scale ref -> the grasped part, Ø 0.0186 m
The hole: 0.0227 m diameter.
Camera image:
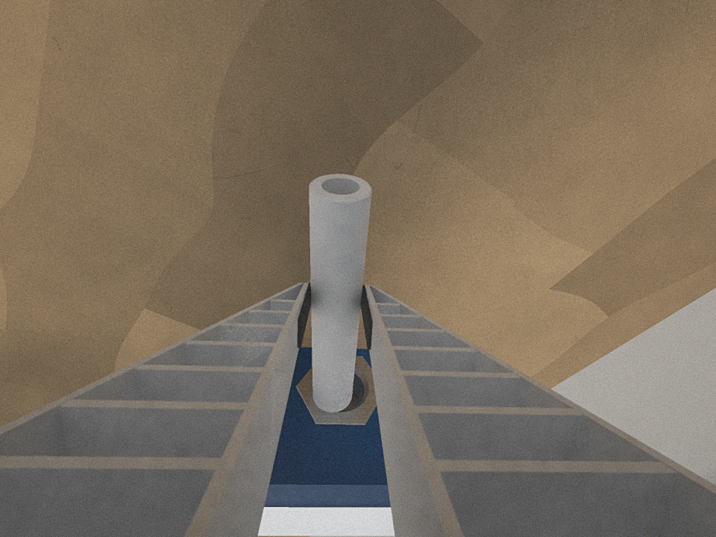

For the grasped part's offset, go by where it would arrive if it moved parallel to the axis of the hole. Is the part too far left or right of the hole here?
left
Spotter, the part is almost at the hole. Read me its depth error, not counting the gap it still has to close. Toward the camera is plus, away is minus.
+4 mm
